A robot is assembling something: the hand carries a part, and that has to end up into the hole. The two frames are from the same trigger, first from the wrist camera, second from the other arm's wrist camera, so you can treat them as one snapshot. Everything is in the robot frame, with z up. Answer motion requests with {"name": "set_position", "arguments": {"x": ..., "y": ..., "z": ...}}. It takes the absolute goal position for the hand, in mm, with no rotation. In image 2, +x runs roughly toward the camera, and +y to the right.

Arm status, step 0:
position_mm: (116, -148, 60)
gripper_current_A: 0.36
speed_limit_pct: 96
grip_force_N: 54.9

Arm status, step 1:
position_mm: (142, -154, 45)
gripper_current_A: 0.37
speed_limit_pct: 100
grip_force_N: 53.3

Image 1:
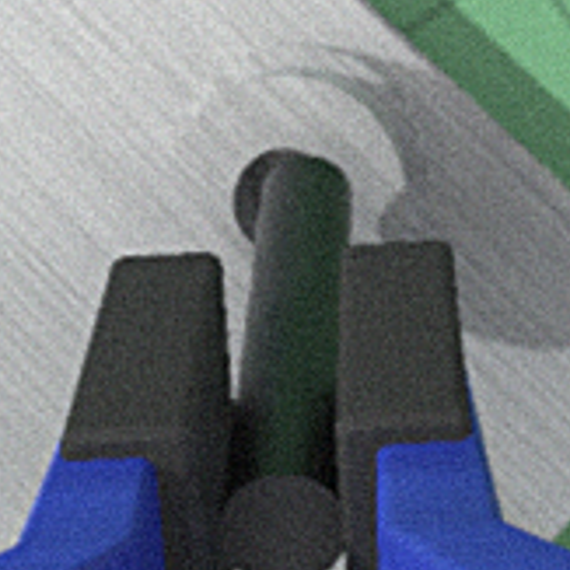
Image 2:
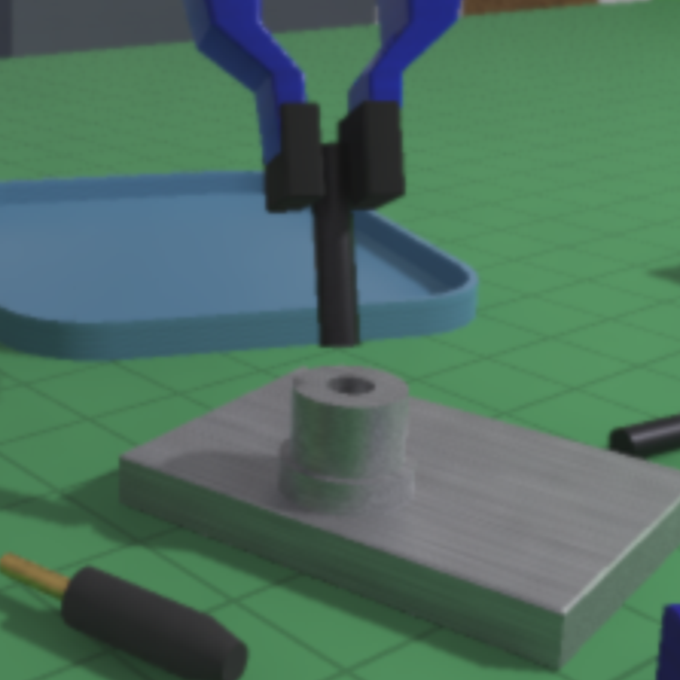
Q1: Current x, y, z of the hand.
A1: (142, -154, 45)
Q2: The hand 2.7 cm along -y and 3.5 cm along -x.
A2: {"name": "set_position", "arguments": {"x": 107, "y": -181, "z": 45}}
